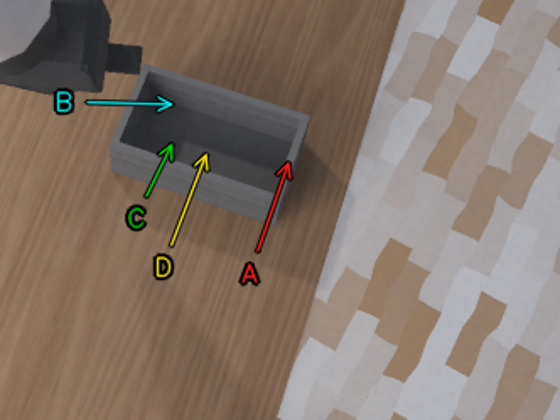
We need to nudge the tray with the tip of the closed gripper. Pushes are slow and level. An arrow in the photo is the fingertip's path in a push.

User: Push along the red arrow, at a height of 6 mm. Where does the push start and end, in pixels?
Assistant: From [257, 251] to [288, 163]

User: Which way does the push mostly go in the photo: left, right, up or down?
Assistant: up

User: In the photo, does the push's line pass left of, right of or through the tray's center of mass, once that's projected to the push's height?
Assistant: Right of it

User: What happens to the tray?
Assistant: It slides, and turns counterclockwise by about 35° (seen from above).
